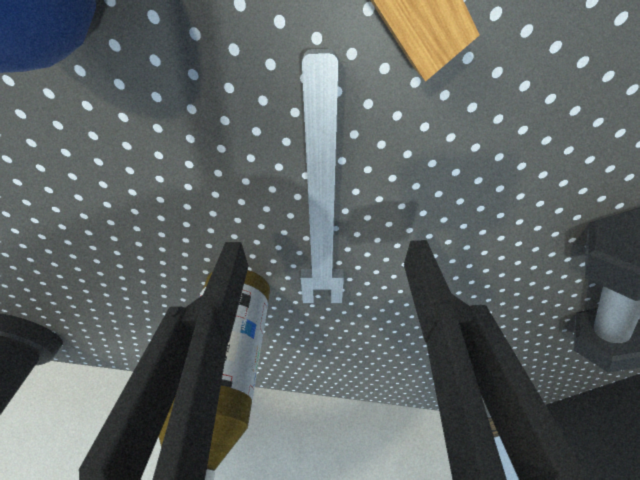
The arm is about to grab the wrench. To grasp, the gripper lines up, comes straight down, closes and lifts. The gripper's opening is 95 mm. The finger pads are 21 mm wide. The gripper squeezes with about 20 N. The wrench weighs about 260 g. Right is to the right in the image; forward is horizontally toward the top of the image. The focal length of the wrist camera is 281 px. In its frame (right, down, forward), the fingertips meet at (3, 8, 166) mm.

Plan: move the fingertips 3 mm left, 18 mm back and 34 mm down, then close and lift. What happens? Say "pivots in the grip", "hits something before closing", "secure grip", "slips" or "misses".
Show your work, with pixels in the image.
Open fingertips: (255, 237) and (387, 236)
Their height above the table: 6 mm
Way in: clear.
The fingers overlap it by 4 mm from their tips.
Width at the pads: 15 mm
Once gripped, the pads press on it head-on.
Weight: about 260 g
Center of mass: (321, 228), 7 mm horizontally from the middle of where it's gripped
The pads can hold that.
Answer: secure grip
